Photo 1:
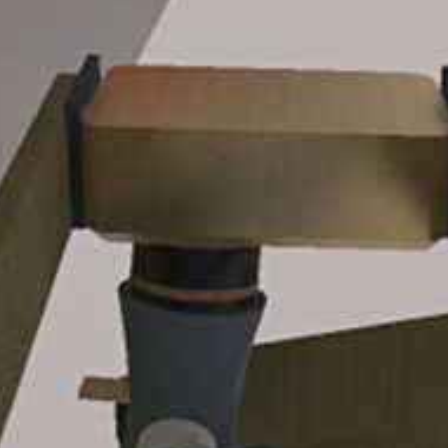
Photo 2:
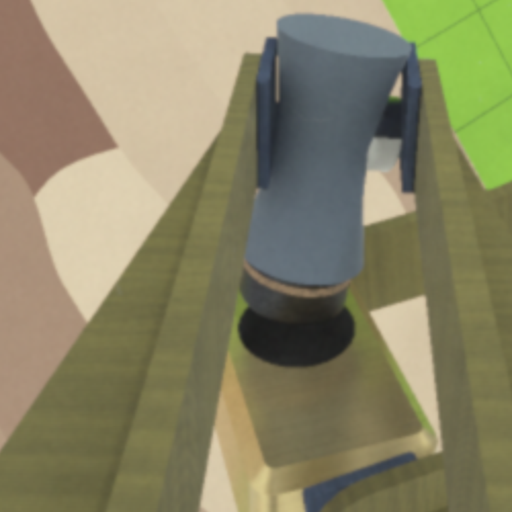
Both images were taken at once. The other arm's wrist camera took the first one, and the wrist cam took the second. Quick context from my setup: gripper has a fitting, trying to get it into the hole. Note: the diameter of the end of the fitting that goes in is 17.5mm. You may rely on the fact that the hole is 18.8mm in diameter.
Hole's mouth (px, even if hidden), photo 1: (224, 209)
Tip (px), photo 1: (198, 233)
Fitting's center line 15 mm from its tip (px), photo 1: (188, 340)
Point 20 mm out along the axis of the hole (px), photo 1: (222, 342)
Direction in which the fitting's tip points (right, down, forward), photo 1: [0.10, -0.99, -0.10]
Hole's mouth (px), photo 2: (296, 326)
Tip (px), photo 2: (291, 295)
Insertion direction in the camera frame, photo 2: [-0.03, 0.91, 0.41]
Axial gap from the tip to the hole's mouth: 3.4 mm
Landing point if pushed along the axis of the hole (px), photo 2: (291, 312)
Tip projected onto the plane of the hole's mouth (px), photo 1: (198, 209)
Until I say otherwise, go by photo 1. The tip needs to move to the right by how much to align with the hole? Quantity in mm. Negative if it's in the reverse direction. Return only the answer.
+3.4
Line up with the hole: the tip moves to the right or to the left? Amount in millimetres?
3.4 mm right
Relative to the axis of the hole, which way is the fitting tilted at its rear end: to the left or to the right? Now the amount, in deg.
4° left
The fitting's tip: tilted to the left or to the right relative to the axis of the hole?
Right
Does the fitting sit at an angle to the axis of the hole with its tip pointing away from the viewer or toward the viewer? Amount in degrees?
11° away
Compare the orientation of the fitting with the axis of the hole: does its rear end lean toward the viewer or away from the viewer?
Toward
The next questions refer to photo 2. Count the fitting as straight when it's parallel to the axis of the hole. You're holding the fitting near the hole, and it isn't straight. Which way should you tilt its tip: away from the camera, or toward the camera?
away
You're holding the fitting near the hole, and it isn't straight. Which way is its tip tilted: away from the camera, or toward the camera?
toward
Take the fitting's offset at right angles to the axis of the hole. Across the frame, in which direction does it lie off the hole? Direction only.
left
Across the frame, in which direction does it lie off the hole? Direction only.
left
